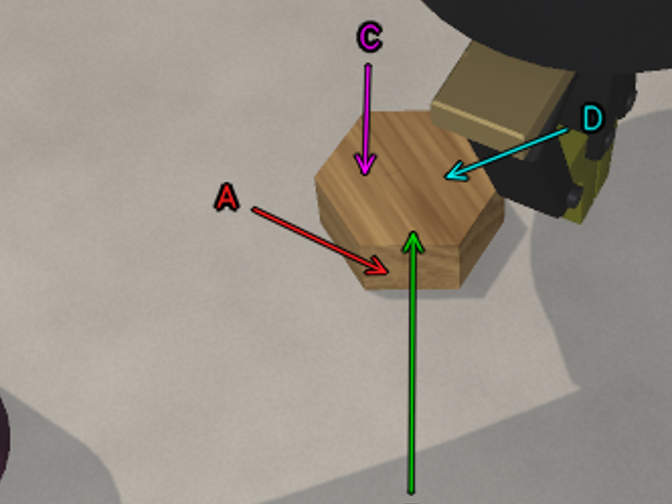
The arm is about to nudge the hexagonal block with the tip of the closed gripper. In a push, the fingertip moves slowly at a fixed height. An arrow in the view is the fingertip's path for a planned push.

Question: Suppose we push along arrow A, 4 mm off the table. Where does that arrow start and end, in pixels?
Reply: From (254, 209) to (385, 272)

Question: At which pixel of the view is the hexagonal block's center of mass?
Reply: (411, 199)

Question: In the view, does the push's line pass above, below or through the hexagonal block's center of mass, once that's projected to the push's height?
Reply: Below it

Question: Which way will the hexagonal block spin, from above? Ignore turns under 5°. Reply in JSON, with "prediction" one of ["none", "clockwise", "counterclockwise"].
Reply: {"prediction": "counterclockwise"}
